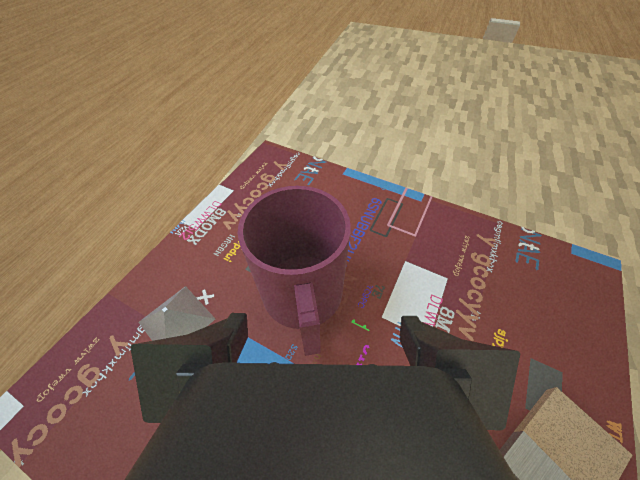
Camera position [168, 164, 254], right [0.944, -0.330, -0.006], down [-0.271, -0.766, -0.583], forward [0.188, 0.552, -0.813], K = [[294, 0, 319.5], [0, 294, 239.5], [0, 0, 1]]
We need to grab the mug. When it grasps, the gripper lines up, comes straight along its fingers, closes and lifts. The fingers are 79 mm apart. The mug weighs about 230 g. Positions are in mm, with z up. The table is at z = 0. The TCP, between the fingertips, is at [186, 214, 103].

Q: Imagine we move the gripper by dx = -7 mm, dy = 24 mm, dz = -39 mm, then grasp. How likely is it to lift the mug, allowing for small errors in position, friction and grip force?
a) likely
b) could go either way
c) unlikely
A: a
